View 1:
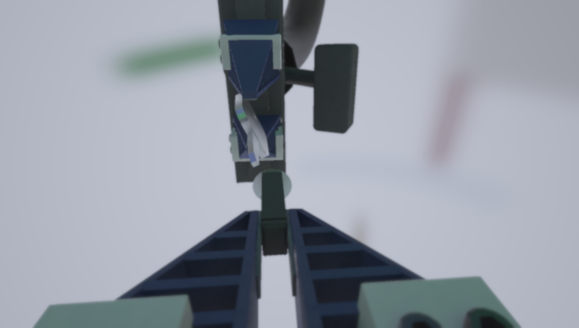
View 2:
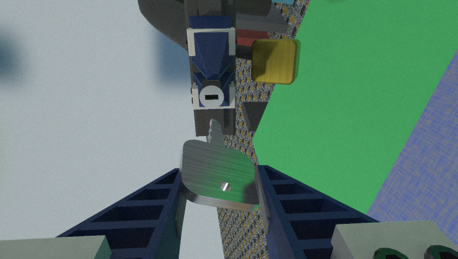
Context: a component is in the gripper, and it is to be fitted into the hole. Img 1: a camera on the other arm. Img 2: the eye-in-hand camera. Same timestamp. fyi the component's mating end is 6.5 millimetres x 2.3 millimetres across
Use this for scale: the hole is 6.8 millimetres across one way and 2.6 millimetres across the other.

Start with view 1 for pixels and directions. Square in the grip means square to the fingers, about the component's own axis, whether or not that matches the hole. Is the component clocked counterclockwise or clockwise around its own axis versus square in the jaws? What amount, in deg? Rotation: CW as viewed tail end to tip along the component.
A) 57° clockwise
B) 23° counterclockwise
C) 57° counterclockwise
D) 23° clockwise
D
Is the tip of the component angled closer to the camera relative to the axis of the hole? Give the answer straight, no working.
No
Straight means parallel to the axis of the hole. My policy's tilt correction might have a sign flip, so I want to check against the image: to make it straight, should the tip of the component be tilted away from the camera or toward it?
The tip should be tilted toward the camera.
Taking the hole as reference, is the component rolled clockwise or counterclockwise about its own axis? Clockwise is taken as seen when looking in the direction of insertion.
Clockwise
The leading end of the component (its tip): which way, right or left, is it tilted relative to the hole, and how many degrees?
Right, 4°
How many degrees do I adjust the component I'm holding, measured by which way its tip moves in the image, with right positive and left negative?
-4°
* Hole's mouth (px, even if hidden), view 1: x=272, y=186
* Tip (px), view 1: x=255, y=163
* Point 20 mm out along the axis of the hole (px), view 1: x=271, y=158
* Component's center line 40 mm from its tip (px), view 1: x=252, y=120
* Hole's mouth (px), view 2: x=211, y=97
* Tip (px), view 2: x=212, y=121
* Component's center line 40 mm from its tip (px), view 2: x=221, y=182
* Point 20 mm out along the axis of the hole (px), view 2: x=211, y=113
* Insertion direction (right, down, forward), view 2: [-0.08, -0.46, 0.88]
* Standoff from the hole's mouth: 15.8 mm
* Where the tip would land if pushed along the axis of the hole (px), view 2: x=212, y=108
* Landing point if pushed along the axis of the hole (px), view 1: x=253, y=187
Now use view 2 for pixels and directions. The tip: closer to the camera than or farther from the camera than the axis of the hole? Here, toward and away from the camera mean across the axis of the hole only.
Farther
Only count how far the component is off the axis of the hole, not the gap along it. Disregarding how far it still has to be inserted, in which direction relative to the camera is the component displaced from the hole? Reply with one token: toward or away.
away
